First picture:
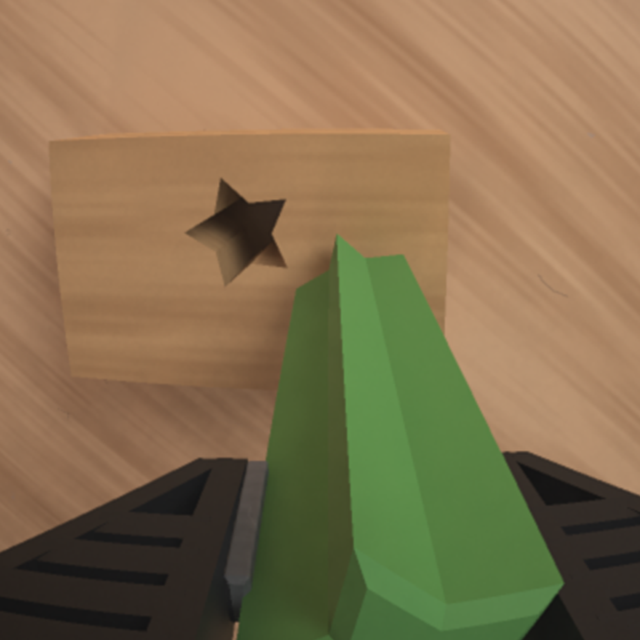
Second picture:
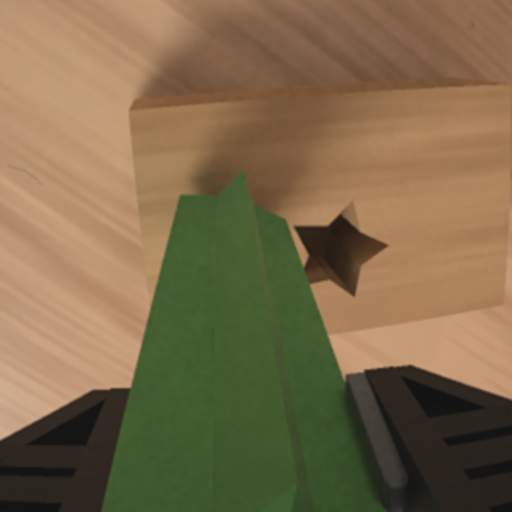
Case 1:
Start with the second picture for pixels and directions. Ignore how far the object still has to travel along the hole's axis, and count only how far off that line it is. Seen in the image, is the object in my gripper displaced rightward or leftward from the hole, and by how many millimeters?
Leftward, 21 mm

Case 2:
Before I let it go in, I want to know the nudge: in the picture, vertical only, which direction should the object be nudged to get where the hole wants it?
Down

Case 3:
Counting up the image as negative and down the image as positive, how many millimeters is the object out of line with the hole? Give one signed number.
-7 mm

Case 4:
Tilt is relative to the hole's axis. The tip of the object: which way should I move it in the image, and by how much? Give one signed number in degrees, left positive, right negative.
5.7°

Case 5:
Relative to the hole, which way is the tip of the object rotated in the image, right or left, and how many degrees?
Right, 5.7 degrees

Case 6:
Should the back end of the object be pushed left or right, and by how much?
Right, 5.7°
